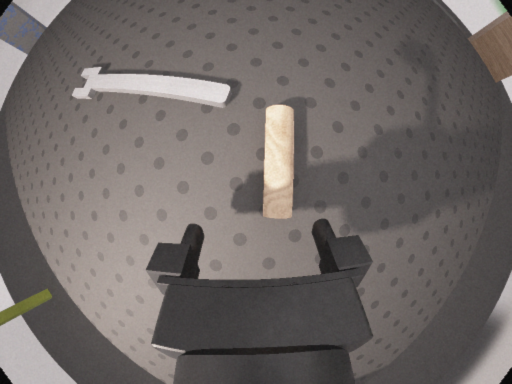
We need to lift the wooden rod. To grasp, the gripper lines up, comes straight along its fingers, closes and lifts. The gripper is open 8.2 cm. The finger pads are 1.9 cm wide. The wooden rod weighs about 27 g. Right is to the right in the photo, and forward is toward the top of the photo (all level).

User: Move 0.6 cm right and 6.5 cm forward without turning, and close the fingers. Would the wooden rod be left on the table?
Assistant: Yes.

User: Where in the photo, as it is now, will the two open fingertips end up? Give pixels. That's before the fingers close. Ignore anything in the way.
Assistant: [211, 146] and [318, 142]

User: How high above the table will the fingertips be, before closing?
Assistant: 3.6 cm
